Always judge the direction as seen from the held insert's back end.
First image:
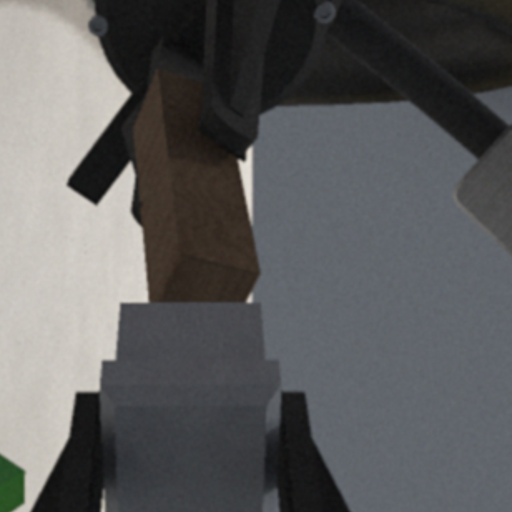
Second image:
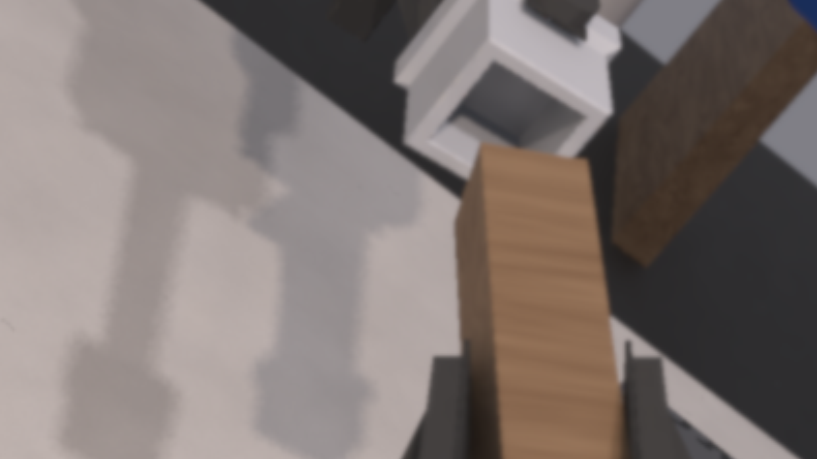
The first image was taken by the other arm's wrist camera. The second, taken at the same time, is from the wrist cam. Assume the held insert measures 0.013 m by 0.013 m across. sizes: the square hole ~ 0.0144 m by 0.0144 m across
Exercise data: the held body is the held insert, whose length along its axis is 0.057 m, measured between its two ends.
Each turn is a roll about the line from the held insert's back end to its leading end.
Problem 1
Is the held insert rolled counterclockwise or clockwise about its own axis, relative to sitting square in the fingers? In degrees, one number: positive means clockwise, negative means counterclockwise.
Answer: +15.7

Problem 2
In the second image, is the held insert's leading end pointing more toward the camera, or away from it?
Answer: Away
